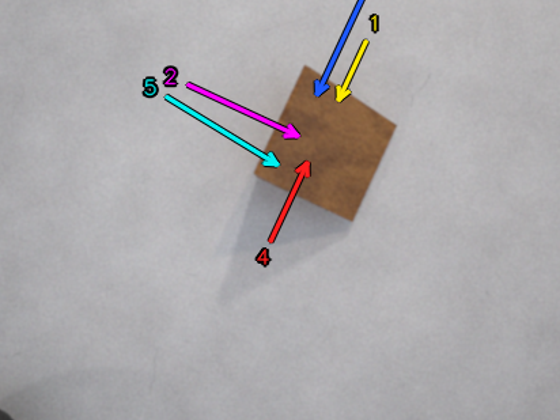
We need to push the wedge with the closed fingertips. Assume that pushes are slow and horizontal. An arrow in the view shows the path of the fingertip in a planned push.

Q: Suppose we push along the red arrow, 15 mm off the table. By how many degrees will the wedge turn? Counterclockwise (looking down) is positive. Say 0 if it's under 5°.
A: 0
